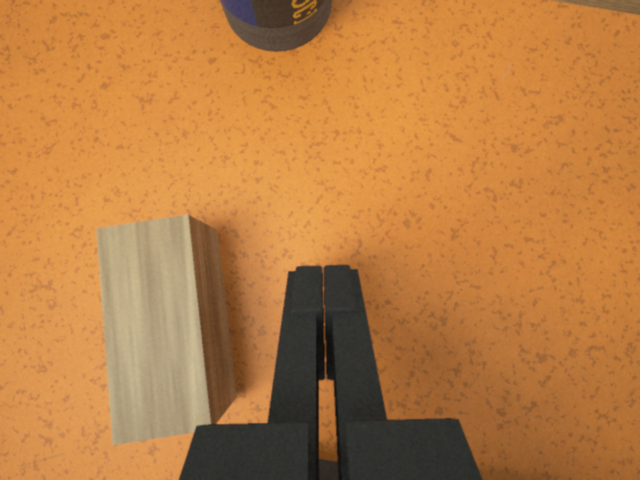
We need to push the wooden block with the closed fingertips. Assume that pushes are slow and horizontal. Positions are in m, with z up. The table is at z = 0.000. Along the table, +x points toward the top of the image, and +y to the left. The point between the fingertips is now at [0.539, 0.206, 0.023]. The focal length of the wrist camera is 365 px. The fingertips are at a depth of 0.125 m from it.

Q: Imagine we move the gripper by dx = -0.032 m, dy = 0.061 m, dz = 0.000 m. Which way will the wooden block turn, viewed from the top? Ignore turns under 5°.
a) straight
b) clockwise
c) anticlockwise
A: b
